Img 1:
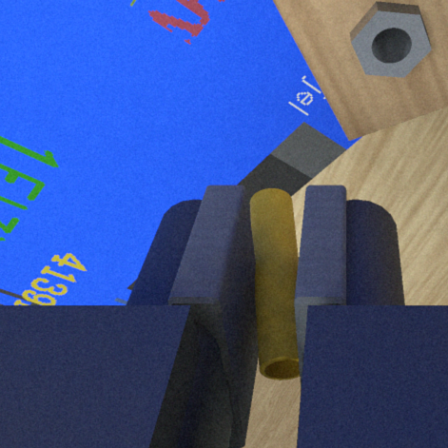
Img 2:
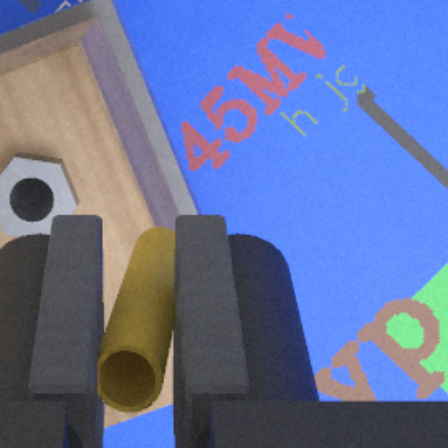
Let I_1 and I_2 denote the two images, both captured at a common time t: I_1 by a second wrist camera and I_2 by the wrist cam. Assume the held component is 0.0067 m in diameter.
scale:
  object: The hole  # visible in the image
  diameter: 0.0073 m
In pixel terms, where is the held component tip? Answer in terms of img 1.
(271, 203)
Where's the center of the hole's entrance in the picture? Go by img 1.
(391, 46)
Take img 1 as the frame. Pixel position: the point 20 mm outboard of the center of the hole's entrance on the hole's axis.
(403, 121)
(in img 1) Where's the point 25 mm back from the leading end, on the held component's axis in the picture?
(282, 340)
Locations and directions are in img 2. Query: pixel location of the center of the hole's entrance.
(31, 199)
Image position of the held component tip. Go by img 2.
(160, 253)
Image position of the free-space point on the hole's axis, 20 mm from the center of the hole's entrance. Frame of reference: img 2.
(6, 248)
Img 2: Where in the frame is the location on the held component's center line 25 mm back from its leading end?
(133, 354)
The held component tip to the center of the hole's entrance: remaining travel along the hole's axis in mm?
32.2 mm
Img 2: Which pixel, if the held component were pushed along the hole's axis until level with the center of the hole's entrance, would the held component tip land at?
(167, 172)
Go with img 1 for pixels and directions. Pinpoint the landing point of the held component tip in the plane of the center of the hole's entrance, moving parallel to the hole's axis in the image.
(272, 73)
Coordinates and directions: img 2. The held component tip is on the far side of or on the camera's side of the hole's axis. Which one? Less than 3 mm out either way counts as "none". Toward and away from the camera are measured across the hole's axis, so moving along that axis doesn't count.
Camera's side
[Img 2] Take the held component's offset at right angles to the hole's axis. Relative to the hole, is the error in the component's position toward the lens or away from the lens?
Toward the lens
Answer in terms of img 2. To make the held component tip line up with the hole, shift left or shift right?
Left
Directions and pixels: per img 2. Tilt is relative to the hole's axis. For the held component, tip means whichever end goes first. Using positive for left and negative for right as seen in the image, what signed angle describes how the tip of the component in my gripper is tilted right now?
-3.8°
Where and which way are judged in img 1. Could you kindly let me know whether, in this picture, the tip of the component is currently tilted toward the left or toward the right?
The tip is tilted toward the left.
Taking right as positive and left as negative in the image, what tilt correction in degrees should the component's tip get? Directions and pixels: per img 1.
3.9°
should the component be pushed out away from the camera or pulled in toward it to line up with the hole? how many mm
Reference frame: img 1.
pulled in toward the camera, 4.0 mm
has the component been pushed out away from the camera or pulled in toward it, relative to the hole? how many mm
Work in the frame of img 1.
pushed out away from the camera, 4.0 mm
